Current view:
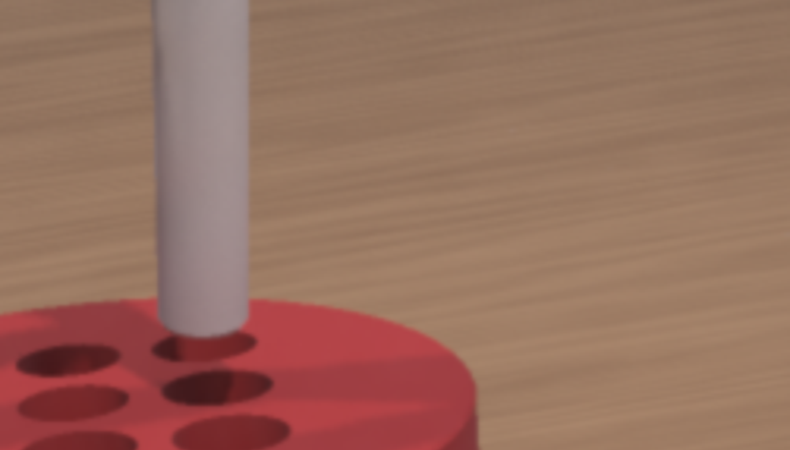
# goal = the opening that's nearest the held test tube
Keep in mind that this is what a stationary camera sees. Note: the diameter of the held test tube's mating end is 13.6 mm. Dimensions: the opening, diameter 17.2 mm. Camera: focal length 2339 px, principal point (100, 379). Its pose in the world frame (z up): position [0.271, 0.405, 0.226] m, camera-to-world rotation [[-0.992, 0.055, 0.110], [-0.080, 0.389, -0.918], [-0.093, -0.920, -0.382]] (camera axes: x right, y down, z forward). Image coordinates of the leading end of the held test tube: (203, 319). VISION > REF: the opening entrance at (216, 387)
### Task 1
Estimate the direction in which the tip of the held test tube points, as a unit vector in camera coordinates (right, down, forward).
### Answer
[0.03, 0.86, 0.51]
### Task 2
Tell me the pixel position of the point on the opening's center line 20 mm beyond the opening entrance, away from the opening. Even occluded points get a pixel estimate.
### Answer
(205, 260)
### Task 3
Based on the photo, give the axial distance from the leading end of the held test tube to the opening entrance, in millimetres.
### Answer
11 mm
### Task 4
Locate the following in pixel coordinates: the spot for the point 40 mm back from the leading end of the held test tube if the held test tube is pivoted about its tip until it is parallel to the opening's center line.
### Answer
(179, 55)
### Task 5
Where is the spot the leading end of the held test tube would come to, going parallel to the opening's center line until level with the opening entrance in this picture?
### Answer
(209, 388)
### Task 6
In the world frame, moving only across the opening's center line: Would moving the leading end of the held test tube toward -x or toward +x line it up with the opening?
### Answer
-x
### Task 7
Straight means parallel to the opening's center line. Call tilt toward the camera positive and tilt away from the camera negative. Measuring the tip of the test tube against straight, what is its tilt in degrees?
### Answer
-13°
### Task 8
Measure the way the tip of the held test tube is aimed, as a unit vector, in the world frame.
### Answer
[0.07, -0.14, -0.99]
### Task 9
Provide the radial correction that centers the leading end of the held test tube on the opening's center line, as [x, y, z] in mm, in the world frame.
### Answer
[-1.2, -0.3, 0.0]
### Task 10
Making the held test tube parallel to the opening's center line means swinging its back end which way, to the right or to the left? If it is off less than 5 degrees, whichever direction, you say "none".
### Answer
none
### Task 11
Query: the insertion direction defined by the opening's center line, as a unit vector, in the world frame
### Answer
[-0.01, 0.08, -1.00]
